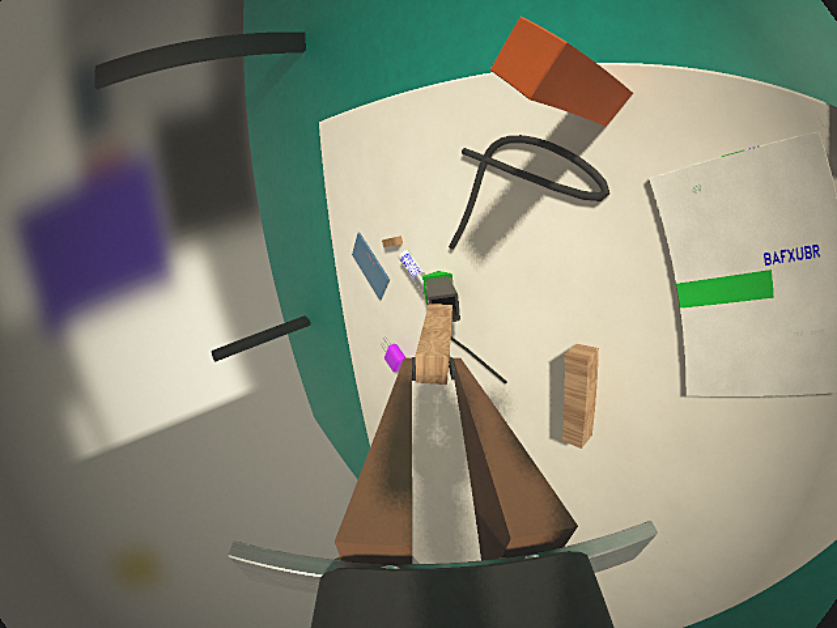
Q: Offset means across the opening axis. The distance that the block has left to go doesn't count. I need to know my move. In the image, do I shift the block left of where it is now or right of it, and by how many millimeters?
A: Right of it, 4 mm
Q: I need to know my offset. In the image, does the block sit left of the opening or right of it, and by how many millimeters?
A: Left of it, 4 mm
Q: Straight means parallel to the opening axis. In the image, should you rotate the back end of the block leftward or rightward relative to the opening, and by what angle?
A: Rightward, 8°
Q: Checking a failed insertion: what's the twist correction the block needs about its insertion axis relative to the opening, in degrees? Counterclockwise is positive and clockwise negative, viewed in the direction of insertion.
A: 8°
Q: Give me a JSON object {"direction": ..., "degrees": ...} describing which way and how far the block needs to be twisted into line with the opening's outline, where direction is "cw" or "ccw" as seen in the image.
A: {"direction": "ccw", "degrees": 8}
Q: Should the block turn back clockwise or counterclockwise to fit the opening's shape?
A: counterclockwise
